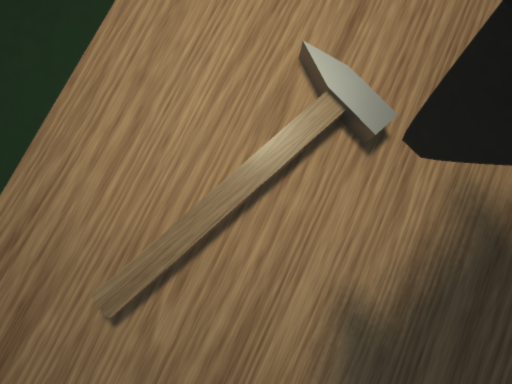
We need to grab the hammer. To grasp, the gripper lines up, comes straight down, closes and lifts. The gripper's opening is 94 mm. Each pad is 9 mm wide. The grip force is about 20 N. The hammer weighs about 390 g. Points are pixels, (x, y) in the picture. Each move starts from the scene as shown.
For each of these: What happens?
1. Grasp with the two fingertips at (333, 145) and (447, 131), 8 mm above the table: A finger catches its edge, and pushes it aside.
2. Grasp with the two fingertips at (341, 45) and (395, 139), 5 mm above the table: It slips out as the fingers close.
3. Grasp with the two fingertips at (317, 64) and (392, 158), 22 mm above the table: A finger hits the hammer on the way in.
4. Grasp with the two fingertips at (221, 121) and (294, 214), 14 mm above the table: It swings in the fingers, since they grip too far from its center of mass.
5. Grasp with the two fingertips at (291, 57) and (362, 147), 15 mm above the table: It's held firmly, and lifts cleanly.
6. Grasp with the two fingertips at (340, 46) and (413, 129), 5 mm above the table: The fingers miss it, and close on air.
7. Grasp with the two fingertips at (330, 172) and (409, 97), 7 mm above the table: It's held firmly, and lifts cleanly.
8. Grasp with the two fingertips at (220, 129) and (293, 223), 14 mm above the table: It swings in the fingers, since they grip too far from its center of mass.
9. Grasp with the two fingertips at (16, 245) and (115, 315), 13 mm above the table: A finger hits the hammer on the way in.
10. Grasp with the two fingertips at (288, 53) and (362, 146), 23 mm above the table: The fingers miss it, and close on air.
